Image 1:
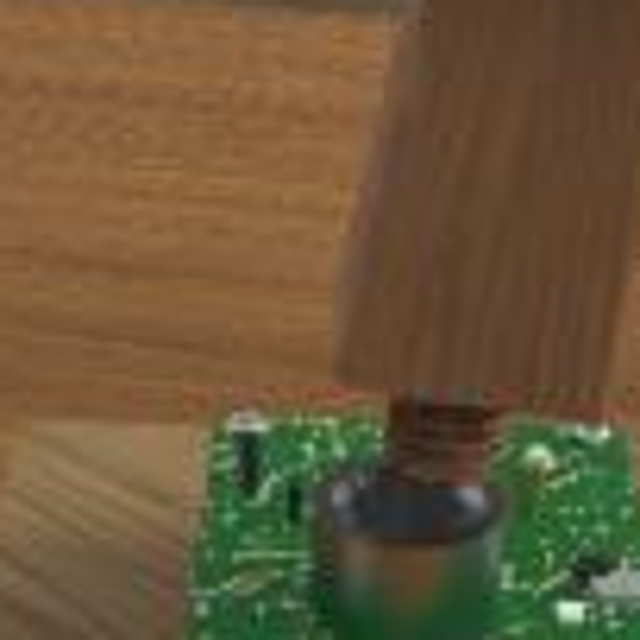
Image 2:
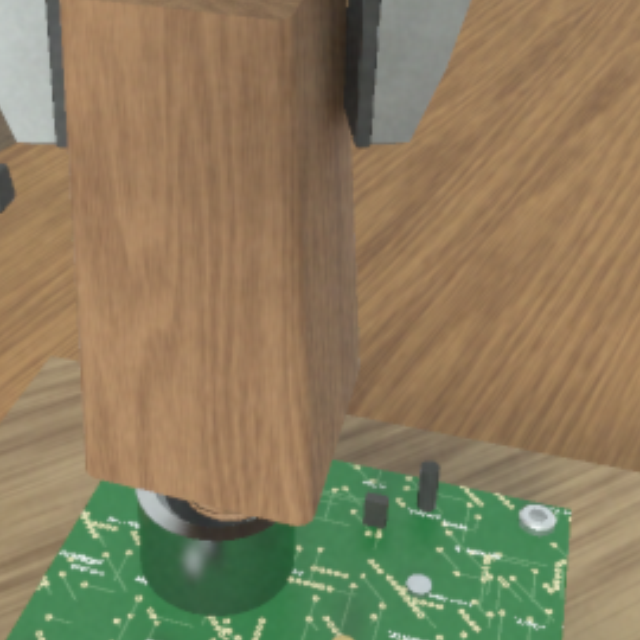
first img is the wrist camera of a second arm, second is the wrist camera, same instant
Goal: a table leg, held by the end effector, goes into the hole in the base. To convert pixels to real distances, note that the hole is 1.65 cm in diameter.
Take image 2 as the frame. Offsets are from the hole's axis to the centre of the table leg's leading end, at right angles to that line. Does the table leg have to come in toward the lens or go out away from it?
out
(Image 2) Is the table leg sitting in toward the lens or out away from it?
in
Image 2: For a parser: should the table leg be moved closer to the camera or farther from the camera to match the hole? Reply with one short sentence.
It should be moved farther from the camera.
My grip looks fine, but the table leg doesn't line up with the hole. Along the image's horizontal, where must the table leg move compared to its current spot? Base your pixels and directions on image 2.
To the left of it.
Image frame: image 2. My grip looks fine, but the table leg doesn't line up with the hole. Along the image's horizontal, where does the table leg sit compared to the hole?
To the right of it.
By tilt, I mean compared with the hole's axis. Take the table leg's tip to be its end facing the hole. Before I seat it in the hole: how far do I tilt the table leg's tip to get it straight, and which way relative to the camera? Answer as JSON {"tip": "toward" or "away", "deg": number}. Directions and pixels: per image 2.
{"tip": "toward", "deg": 8}
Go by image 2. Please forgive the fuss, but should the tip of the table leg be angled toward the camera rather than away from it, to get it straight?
Yes
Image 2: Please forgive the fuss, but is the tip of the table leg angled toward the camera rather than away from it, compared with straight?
No
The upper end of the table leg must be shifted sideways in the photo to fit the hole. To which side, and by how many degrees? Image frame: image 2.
Right, 2°
